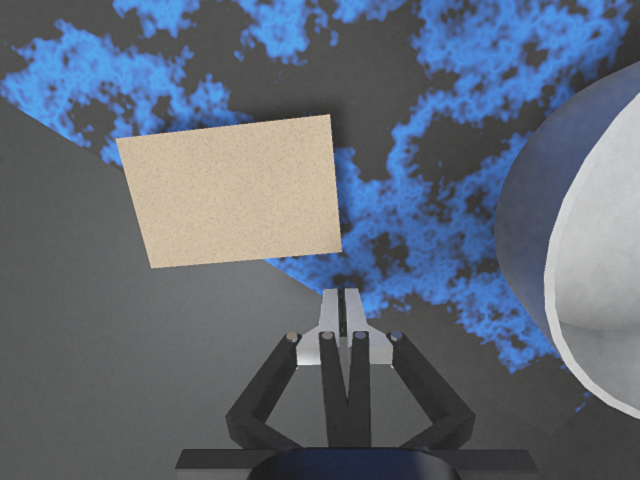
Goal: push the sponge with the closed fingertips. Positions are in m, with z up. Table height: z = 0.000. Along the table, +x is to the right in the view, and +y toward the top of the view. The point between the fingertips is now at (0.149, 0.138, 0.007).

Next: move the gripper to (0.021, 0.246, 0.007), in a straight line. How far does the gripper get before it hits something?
About 0.037 m

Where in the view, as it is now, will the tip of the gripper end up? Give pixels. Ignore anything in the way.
(65, 78)

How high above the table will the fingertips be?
0.007 m

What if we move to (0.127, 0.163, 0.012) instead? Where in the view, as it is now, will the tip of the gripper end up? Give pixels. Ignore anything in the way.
(298, 256)

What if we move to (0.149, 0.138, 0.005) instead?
(340, 294)
